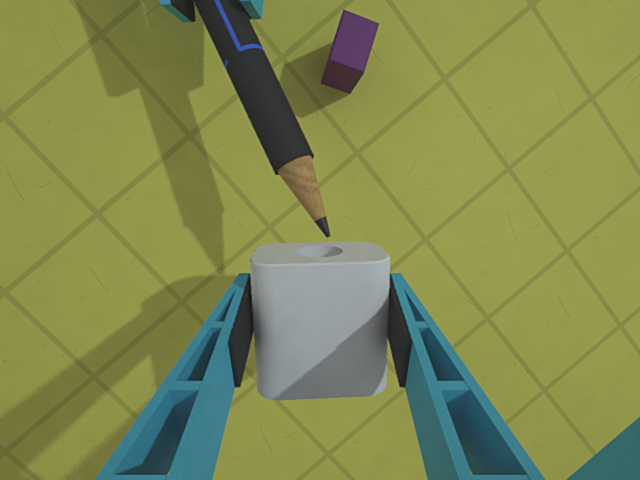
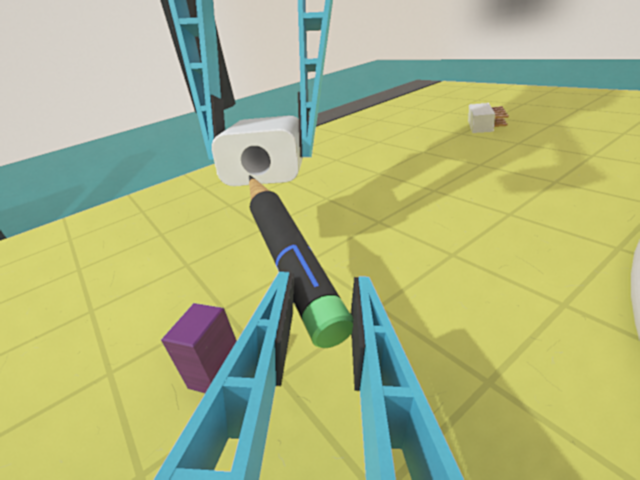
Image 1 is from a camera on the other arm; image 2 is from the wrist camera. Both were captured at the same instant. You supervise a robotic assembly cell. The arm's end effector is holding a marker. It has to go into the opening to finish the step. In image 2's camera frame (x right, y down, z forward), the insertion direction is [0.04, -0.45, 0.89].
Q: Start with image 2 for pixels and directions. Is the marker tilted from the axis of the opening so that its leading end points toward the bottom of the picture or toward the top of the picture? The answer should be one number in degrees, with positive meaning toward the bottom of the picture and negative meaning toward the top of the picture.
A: -12
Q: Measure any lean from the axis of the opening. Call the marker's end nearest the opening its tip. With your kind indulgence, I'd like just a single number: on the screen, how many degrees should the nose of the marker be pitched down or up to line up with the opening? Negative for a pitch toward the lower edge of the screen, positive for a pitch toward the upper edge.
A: -12°
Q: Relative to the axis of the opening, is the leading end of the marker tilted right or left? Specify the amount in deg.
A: left, 25°
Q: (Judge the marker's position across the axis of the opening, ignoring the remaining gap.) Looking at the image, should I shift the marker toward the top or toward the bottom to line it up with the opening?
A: Shift it toward the top of the image.
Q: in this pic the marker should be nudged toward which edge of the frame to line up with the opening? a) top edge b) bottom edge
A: a
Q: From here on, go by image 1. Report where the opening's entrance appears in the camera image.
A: (319, 251)
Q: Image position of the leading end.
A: (328, 237)
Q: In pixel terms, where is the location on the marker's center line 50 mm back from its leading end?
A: (268, 109)
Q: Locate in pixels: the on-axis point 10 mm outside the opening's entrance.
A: (318, 221)
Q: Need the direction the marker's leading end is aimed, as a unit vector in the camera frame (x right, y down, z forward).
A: [0.43, 0.90, -0.03]
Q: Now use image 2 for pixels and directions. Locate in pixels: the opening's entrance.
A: (255, 160)
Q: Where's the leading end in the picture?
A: (249, 176)
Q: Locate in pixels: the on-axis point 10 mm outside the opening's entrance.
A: (251, 165)
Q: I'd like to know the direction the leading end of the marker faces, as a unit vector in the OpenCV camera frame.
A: [-0.39, -0.60, 0.70]
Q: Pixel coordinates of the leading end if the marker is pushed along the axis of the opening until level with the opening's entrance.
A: (251, 174)
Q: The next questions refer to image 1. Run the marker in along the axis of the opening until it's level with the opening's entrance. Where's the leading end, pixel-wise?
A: (328, 245)
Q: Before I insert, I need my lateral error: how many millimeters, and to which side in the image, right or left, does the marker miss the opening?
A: 3.3 mm, right
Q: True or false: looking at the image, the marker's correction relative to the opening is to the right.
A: False
